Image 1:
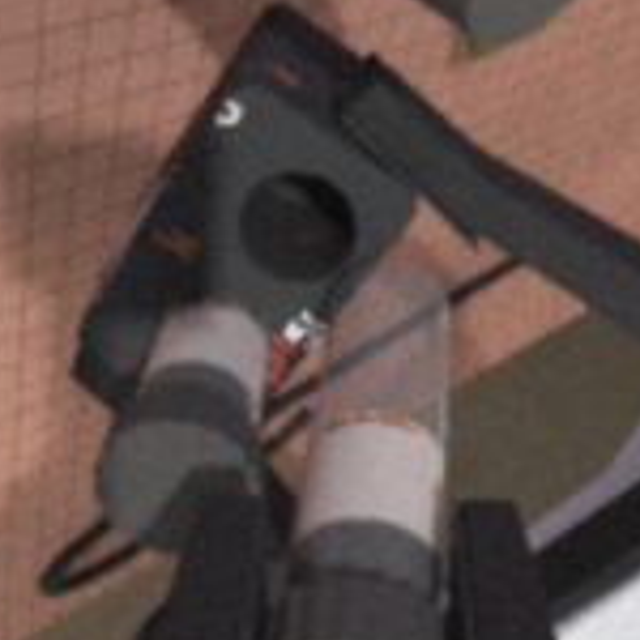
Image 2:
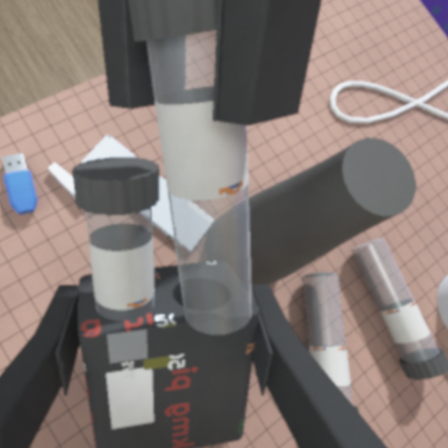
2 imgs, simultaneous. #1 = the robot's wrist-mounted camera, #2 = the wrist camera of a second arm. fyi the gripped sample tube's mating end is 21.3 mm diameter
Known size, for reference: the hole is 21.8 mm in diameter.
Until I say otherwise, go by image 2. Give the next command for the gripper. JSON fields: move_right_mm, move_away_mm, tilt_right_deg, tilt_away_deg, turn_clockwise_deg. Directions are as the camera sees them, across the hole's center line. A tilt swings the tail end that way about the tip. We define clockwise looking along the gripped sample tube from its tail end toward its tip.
{"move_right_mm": -6.1, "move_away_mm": 20.3, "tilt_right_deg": 7, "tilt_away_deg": 3, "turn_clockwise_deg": 0}
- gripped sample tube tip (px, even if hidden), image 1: (389, 307)
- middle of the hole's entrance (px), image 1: (297, 228)
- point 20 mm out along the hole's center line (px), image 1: (290, 274)
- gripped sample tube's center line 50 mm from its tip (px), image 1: (372, 490)
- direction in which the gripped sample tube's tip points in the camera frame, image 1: [0.10, -0.61, 0.79]
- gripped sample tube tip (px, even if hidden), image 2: (218, 314)
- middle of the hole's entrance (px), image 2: (201, 293)
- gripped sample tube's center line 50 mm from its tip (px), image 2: (205, 164)
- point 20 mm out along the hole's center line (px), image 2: (203, 246)
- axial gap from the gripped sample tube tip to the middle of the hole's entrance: 6 mm
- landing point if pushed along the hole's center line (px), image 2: (217, 329)
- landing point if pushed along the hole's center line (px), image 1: (388, 292)
